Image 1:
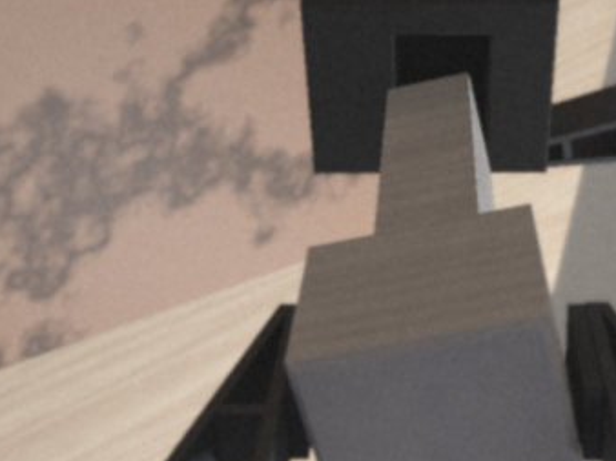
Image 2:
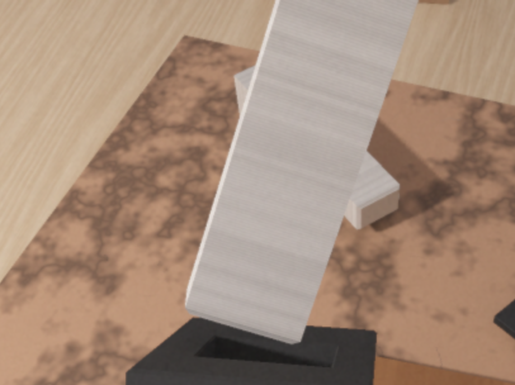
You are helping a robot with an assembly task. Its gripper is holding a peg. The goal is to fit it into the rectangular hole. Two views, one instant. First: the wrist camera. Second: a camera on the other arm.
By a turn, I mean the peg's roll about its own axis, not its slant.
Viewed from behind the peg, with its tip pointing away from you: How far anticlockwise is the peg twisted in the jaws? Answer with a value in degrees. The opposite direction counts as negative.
11.8
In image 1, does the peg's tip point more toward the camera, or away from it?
away
